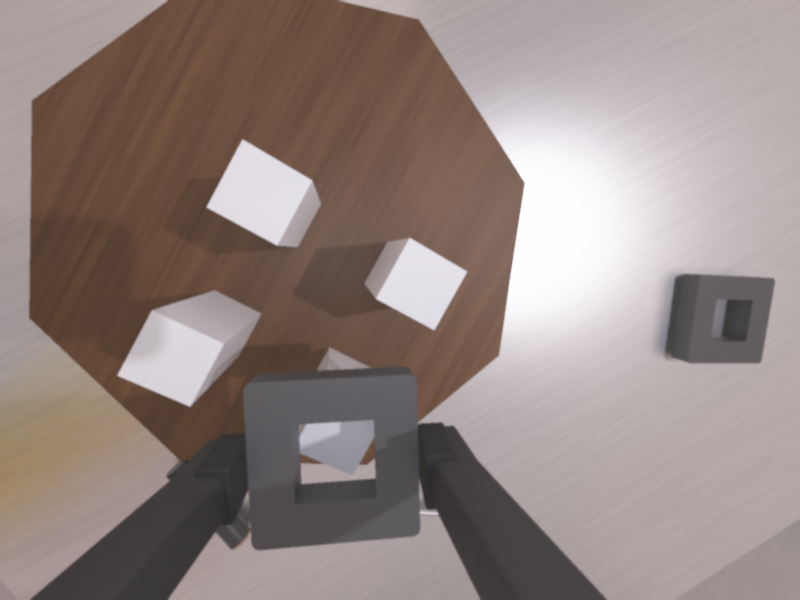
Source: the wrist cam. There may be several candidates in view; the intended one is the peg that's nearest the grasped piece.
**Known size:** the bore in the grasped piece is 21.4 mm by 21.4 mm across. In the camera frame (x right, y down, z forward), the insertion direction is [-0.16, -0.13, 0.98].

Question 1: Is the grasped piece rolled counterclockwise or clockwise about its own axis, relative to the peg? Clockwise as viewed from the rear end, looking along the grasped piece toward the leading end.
counterclockwise
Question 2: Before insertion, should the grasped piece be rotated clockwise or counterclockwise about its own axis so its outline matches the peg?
clockwise
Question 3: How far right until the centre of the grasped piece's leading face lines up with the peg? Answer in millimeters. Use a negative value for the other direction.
0.4
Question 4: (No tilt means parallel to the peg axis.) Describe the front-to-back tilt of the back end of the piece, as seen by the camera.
Leaning toward the camera
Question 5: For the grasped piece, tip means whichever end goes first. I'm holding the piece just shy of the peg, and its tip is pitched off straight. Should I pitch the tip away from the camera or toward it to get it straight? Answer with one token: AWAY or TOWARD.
TOWARD
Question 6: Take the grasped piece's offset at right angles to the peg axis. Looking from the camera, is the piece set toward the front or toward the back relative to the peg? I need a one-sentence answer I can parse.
It is set toward the back.
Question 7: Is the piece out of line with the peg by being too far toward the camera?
No
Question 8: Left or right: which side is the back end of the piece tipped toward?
Left
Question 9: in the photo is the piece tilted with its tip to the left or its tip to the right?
right
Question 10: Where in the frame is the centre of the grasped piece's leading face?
(337, 445)
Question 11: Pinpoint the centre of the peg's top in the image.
(339, 434)
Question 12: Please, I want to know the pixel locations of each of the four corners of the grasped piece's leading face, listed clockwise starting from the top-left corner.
(254, 373), (411, 365), (415, 513), (262, 526)
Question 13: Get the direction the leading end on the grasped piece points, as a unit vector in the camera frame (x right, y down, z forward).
[-0.09, -0.06, 0.99]
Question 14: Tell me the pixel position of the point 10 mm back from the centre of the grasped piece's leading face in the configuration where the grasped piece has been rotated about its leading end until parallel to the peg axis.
(337, 464)
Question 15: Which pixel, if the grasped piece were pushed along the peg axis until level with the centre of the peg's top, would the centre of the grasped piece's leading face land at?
(337, 437)
